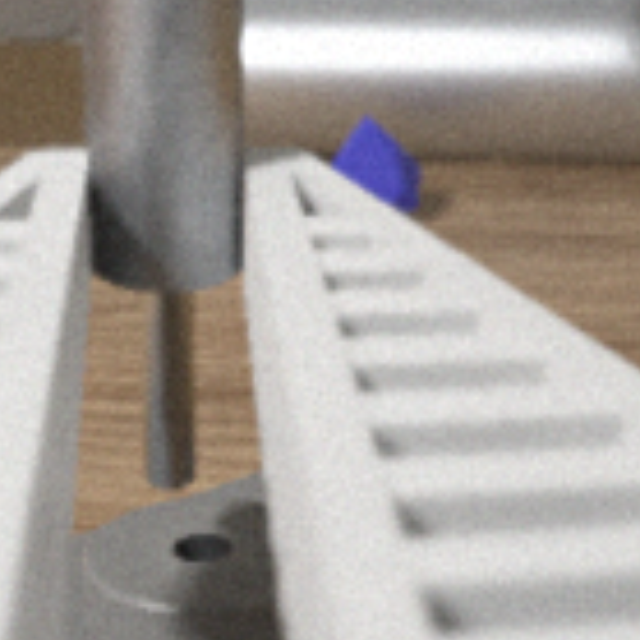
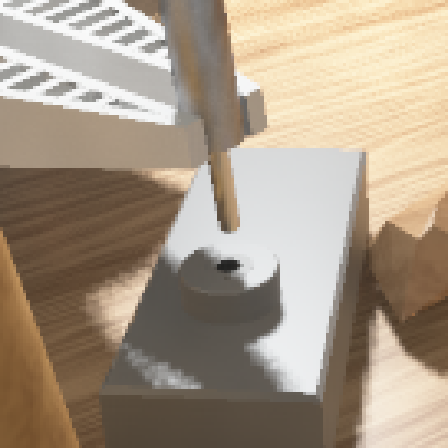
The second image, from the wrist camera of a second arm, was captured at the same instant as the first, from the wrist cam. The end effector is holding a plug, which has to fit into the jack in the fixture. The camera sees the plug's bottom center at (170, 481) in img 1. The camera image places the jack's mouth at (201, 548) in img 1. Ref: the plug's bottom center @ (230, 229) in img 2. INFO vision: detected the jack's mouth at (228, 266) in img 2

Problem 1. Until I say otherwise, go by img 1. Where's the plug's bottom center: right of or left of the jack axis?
Left

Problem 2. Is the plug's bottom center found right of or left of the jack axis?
Left

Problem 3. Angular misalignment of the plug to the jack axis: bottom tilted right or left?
Left

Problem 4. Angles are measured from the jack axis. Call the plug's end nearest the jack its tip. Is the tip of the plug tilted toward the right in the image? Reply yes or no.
no

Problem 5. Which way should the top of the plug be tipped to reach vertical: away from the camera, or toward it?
away

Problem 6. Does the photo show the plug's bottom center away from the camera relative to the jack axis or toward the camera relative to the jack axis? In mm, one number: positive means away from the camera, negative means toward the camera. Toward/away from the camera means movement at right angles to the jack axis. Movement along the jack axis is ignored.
-1
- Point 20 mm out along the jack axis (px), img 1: (191, 307)
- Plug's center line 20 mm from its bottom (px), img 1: (166, 236)
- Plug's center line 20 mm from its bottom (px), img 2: (213, 130)
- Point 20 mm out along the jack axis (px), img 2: (220, 169)
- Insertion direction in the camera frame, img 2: [0.03, 0.89, 0.46]
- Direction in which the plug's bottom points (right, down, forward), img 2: [0.11, 0.89, 0.44]
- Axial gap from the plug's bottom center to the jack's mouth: 6 mm
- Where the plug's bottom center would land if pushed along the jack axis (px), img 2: (233, 259)
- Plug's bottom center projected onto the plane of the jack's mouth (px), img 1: (173, 555)

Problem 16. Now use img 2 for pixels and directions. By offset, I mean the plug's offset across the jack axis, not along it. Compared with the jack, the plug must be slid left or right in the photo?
Left

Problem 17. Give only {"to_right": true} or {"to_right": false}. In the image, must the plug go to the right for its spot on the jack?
{"to_right": false}
